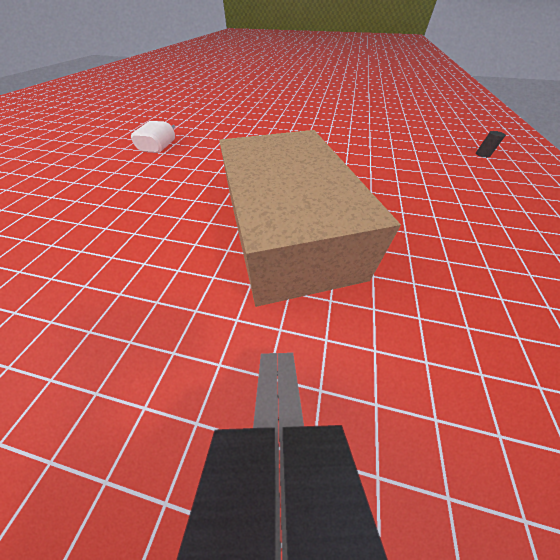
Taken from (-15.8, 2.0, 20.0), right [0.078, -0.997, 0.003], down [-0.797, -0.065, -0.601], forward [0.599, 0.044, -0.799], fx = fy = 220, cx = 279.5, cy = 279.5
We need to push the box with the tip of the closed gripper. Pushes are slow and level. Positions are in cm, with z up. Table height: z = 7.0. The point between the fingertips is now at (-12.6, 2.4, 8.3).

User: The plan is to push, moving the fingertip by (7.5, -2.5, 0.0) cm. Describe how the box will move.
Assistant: It slides, and turns counterclockwise by about 10° (seen from above).

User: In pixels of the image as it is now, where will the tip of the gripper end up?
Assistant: (321, 260)

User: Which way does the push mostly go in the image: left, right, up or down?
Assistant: up
